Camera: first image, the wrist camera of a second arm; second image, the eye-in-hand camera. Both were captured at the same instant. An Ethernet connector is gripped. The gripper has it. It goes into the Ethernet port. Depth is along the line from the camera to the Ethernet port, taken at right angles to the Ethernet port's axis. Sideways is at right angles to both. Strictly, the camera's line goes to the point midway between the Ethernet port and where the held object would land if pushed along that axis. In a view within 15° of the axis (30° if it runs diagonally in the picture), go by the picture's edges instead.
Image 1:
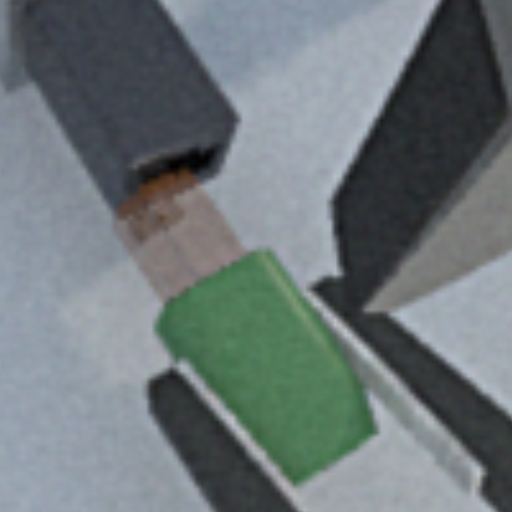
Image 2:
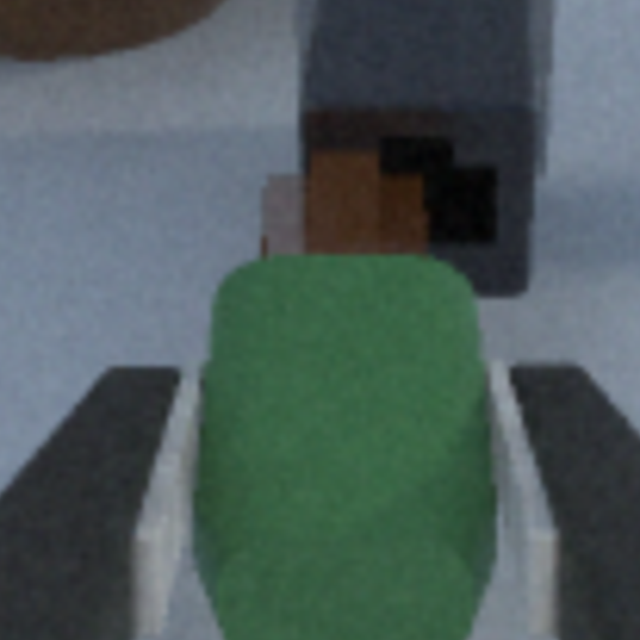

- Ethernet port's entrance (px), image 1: [178, 172]
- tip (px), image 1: [149, 197]
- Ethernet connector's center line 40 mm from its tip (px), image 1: [316, 446]
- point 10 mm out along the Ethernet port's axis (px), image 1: [215, 232]
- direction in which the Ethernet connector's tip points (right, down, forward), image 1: [-0.50, -0.80, 0.34]
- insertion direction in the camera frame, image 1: [-0.45, -0.82, 0.35]
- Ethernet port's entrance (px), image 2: [416, 204]
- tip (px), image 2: [344, 214]
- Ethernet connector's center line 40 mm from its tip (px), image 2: [345, 569]
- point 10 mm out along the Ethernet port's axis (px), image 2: [413, 276]
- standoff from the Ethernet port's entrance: 1.5 mm
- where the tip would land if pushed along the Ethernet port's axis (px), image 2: [345, 203]
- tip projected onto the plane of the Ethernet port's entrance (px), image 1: [144, 188]
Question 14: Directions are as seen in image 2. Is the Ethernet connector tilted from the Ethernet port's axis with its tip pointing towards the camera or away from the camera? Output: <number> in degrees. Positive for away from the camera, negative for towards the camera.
0.2
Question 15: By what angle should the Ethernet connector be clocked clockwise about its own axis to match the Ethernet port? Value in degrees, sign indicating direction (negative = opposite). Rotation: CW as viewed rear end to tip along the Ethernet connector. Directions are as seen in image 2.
0.0
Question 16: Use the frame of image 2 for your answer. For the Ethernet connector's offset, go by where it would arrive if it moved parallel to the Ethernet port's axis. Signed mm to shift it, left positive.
-5.4 mm
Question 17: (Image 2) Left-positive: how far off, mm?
5.4 mm
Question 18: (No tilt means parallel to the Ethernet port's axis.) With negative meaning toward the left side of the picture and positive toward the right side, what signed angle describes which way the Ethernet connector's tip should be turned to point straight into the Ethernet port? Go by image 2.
+3.2°
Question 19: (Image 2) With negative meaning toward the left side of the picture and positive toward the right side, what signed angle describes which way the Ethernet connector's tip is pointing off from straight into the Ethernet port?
-3.2°
